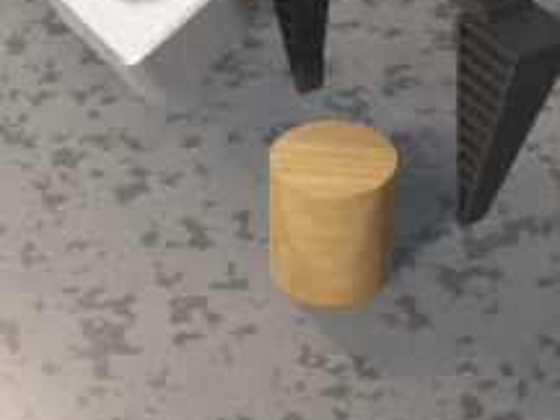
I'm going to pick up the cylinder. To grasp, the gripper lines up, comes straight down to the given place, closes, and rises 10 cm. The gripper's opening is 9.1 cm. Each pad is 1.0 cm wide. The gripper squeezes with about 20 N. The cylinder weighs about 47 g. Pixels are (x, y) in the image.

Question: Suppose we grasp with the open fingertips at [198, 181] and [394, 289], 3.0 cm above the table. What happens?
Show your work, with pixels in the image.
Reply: Way in: clear.
The fingers overlap it by 2.0 cm from their tips.
They only catch its edge, so the first finger pushes it aside.
Answer: A finger catches its edge, and pushes it aside.
